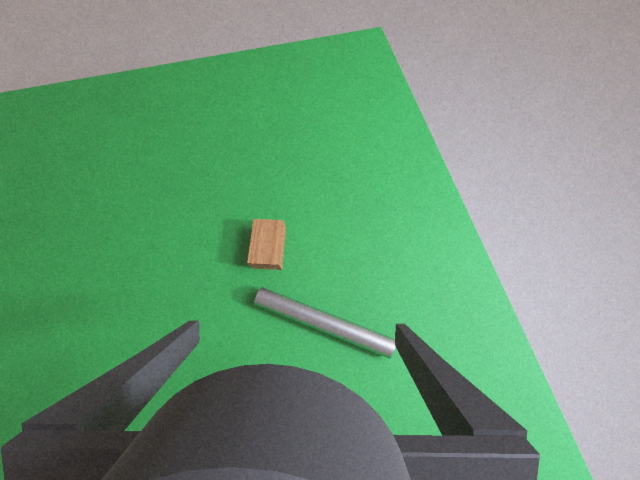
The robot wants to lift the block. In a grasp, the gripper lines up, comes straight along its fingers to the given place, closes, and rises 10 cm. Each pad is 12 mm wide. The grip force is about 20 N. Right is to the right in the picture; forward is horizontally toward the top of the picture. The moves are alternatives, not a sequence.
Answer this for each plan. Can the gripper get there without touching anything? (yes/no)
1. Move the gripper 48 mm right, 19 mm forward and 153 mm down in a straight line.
no
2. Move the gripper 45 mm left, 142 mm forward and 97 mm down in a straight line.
yes
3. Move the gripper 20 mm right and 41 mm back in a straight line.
yes
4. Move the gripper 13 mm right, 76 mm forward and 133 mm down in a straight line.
no
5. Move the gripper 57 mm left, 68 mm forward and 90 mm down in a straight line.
yes
